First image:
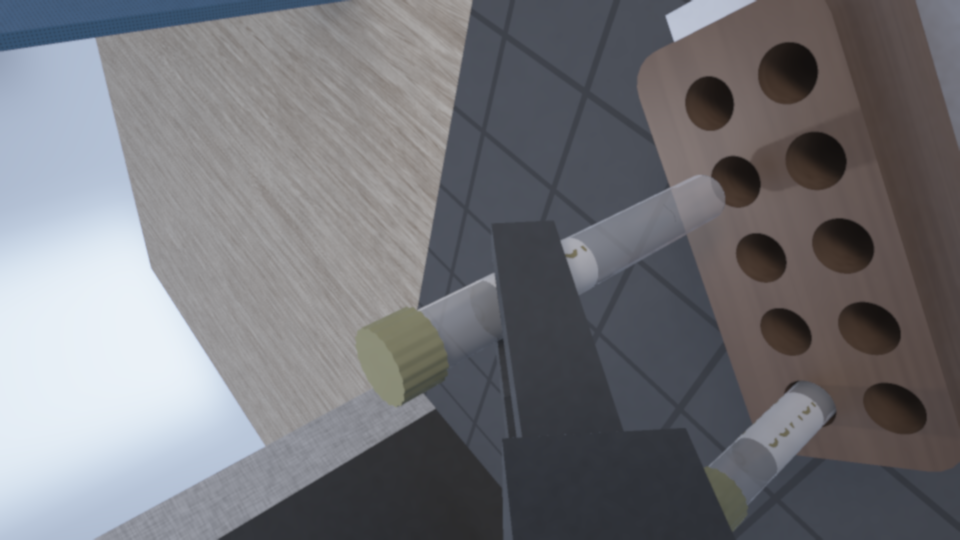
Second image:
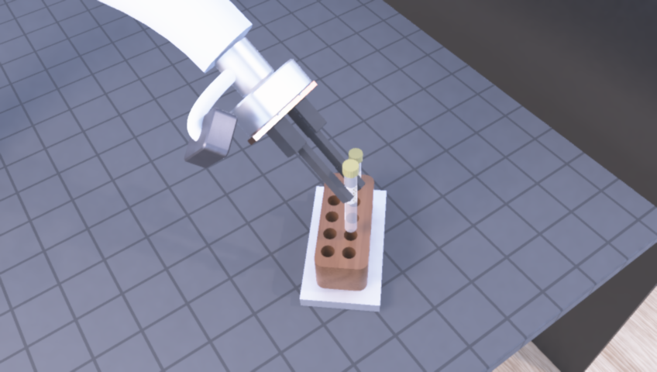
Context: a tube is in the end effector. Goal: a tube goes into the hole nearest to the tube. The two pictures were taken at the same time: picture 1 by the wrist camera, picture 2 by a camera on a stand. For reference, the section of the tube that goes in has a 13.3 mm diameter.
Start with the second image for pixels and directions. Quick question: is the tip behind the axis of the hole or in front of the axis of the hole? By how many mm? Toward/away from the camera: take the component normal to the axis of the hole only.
0.2 mm in front
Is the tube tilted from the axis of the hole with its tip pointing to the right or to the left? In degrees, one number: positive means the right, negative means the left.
0.0
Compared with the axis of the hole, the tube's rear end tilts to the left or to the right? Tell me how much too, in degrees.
0.0°
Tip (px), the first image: [705, 196]
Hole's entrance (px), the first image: [735, 182]
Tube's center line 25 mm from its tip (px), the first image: [652, 224]
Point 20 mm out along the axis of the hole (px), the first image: [696, 202]
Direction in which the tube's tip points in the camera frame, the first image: [0.75, -0.36, 0.55]
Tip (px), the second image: [350, 227]
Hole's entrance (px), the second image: [350, 235]
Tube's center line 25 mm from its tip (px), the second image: [350, 215]
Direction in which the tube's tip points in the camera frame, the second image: [0.03, 0.62, 0.78]
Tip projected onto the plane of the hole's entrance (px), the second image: [350, 235]
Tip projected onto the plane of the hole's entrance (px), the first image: [733, 181]
